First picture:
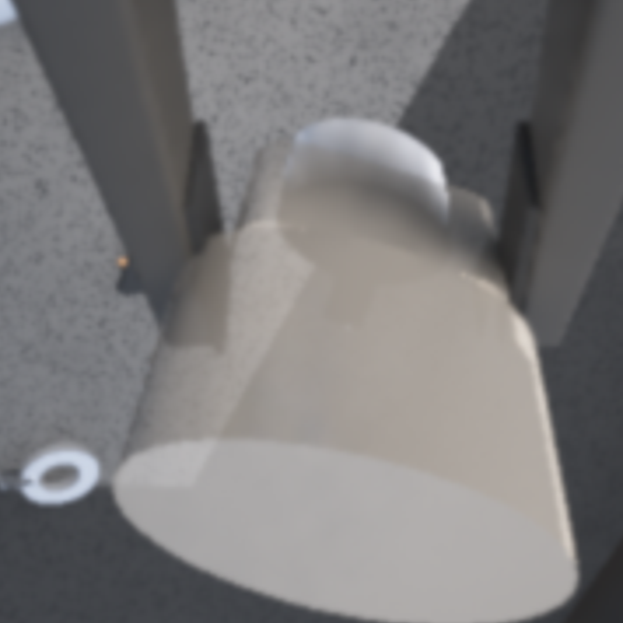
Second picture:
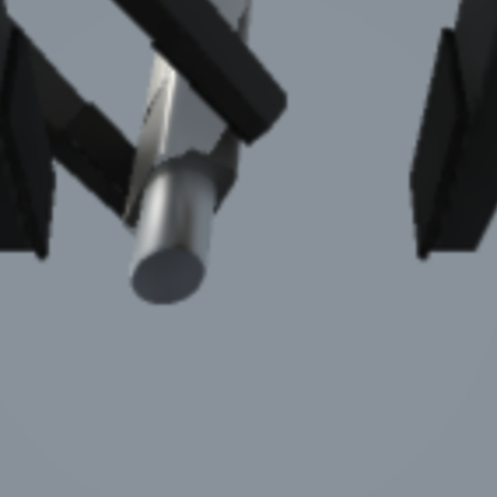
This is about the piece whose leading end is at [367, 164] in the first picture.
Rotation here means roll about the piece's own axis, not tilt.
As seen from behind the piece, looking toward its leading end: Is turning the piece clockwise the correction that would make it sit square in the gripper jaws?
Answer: No
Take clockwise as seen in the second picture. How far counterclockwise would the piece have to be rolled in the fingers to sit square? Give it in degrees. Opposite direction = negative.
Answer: -18
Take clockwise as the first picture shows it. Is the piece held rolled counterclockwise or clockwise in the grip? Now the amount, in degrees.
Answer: Clockwise, 18 degrees
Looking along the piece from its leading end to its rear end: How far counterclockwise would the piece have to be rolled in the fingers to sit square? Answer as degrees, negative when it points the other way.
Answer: -18
